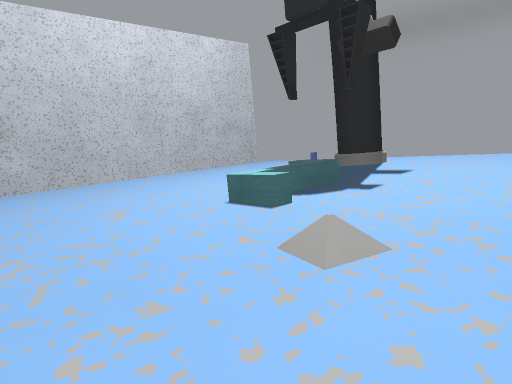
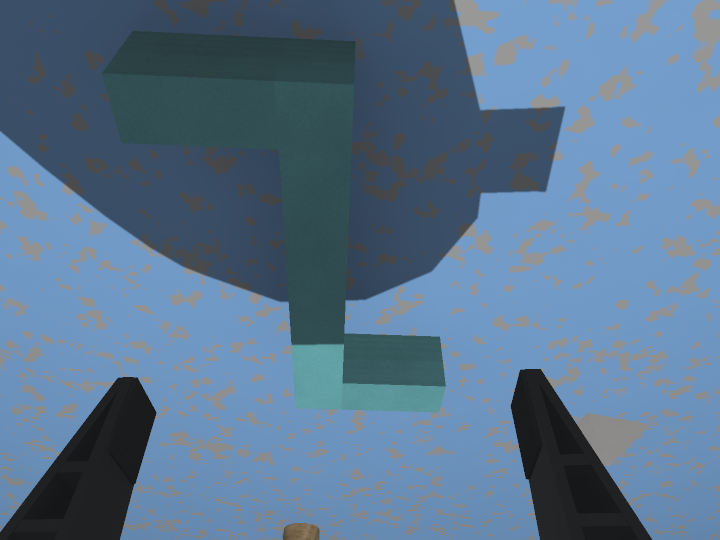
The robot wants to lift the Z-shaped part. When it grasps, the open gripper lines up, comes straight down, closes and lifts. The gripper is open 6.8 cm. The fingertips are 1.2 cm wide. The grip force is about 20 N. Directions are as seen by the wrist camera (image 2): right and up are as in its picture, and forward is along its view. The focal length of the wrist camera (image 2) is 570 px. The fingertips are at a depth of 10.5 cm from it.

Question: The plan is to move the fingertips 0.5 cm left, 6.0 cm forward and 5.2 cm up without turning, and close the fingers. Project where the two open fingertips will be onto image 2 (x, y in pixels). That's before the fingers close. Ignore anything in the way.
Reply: [205, 172] and [439, 164]

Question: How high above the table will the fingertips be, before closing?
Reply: 1.9 cm

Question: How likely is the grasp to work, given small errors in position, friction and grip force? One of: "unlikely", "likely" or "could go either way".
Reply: likely

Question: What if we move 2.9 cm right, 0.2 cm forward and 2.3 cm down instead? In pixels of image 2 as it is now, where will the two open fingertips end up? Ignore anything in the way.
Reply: [304, 511] and [668, 507]

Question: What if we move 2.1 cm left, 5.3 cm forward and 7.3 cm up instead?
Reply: [143, 92] and [386, 83]

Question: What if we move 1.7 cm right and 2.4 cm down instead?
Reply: [241, 524] and [610, 520]

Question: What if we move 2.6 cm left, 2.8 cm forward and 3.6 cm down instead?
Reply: [80, 522] and [369, 519]

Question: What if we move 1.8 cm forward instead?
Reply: [179, 376] and [491, 370]

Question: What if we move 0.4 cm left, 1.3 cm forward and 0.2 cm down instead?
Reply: [149, 389] and [476, 383]

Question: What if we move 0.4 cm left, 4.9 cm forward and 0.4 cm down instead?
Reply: [198, 370] and [448, 365]
